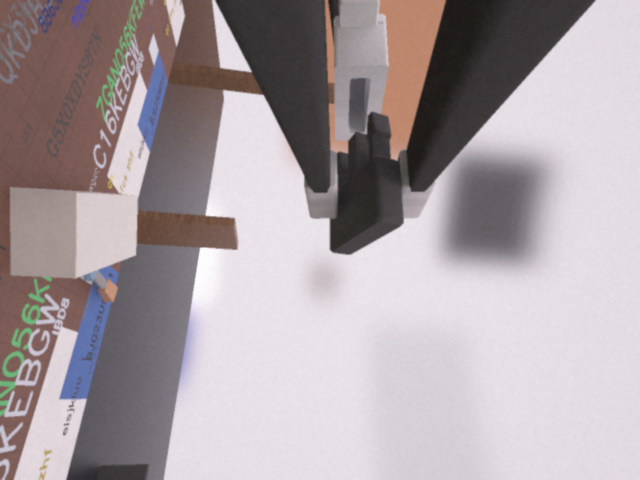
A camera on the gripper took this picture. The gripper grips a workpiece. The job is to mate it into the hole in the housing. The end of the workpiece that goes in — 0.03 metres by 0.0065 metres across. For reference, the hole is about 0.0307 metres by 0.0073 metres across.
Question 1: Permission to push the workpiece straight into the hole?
No. Twist the workpiece 25.5 deg counterclockwise, as seen from its rear end. Shift the workpiece 8.0 mm away from the camera. Then guide it straight in.

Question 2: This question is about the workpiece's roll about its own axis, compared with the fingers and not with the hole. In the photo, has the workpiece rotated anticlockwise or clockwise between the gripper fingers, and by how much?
It has rotated 25.5° clockwise between the fingers.

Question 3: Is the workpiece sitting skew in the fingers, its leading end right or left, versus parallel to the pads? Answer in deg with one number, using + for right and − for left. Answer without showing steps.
0.0

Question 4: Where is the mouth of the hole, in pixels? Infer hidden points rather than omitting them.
(358, 108)

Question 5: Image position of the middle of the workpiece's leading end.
(359, 137)

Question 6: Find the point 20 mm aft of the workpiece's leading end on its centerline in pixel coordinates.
(361, 188)

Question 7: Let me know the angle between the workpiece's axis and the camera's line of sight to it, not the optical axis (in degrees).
54.6

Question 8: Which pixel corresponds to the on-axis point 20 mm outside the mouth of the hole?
(359, 152)

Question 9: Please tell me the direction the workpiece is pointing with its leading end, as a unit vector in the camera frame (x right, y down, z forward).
[0.02, -0.94, 0.33]

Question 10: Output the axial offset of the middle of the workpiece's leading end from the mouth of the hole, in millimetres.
19.2

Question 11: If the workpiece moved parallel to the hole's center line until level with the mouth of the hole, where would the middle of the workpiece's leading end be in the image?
(358, 93)
